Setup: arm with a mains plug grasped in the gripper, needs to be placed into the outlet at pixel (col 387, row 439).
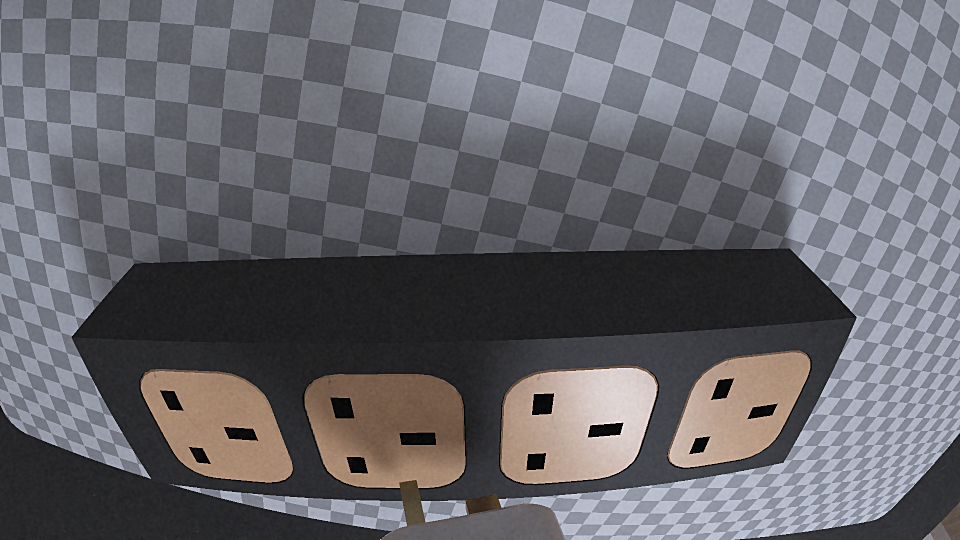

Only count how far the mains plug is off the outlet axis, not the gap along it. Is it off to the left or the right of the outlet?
right

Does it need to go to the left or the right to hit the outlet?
left

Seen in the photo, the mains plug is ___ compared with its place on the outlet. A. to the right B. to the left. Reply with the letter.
A

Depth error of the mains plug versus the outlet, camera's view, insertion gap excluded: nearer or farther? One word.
farther

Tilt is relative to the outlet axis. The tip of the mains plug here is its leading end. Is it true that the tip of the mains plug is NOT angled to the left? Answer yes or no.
no
